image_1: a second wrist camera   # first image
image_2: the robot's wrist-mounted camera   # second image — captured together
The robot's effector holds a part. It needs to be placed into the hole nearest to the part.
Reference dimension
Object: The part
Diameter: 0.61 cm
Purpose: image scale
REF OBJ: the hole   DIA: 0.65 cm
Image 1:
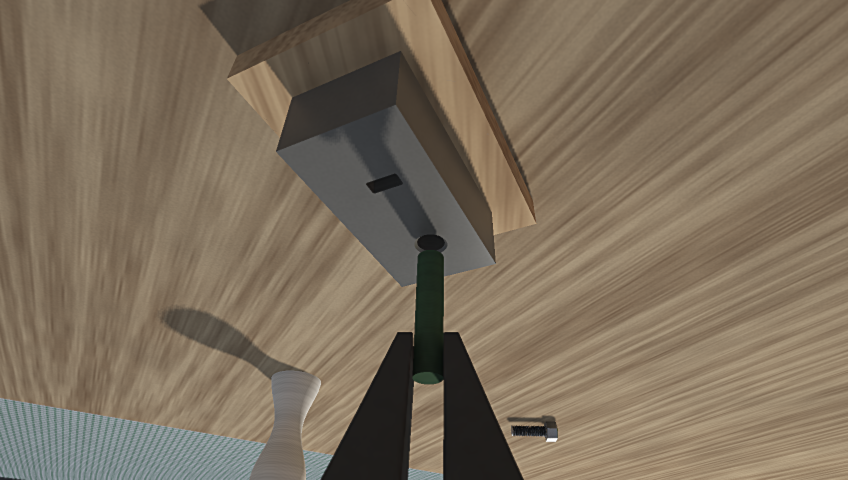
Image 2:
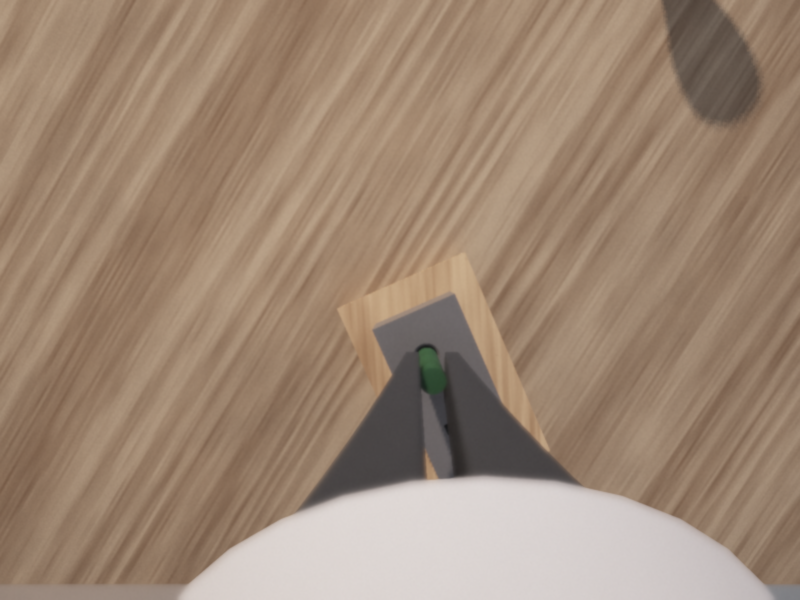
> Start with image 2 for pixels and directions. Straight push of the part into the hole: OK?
Yes. It's lined up and straight, so guide it straight in.
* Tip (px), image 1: (430, 257)
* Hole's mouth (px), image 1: (430, 244)
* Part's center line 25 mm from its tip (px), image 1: (428, 359)
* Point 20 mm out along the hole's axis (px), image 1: (429, 320)
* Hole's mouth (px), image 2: (426, 356)
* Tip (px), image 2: (427, 358)
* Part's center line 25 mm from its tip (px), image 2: (431, 377)
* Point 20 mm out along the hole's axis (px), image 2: (429, 370)
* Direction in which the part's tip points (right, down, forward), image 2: [0.00, -0.07, 1.00]
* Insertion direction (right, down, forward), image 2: [0.00, -0.07, 1.00]
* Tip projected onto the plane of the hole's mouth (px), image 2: (426, 356)
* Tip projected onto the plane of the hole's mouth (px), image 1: (430, 245)
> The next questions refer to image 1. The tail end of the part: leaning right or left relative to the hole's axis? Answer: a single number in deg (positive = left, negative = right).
0
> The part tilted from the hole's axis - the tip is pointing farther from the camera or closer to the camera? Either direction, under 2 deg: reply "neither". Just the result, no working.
neither
